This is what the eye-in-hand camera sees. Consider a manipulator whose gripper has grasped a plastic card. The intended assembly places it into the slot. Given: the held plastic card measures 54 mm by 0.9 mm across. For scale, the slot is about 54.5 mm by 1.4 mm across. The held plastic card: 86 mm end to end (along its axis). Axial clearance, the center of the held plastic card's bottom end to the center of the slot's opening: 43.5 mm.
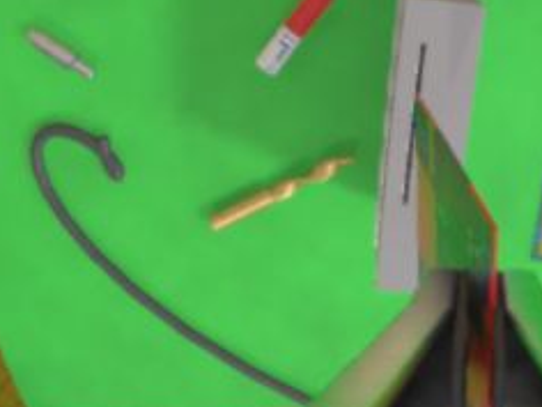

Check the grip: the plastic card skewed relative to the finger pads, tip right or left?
Left
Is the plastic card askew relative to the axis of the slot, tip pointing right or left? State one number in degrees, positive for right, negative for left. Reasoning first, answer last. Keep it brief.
Tip at (418,191)
50 mm back along its center line: (451,277)
If it were straight, that would be at (426,277)
The difference has a component of 25.1 px right
At about 4.8 px/mm, that's 25.1 / 4.8 = 5.2 mm
Its tail end leans asin(5.2 / 50) = 6° that way, so its tip points left
So: -6
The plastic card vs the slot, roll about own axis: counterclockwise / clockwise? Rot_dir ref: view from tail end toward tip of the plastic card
Counterclockwise
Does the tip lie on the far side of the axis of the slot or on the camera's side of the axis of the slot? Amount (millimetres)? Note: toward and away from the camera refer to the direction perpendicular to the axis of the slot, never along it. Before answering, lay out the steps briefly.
Tip at (418,191), slot at (413,126)
Gap along the axis ≈ 43.5 mm
Pushed straight in, it lands at (413,143)
Its miss has a component of 16.9 px away from the camera
Scale that way ≈ 2.94 px/mm
Offset = 16.9 / 2.94 = 5.7 mm
So: Far side, 5.7 mm
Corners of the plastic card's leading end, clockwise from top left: (415,98), (419,98), (421,274), (417,275)
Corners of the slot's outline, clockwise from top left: (420,46), (425,46), (406,201), (402,201)
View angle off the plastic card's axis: 23 degrees
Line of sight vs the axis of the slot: 16 degrees
